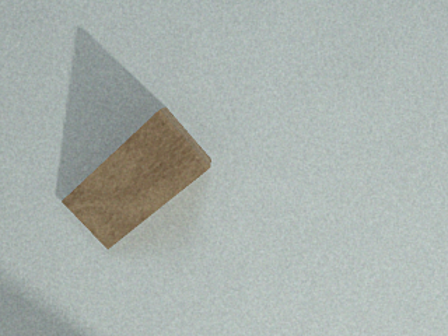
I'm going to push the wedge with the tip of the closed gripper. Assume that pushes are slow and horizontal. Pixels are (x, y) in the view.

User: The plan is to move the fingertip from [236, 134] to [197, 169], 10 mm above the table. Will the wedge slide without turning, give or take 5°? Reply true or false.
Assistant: false
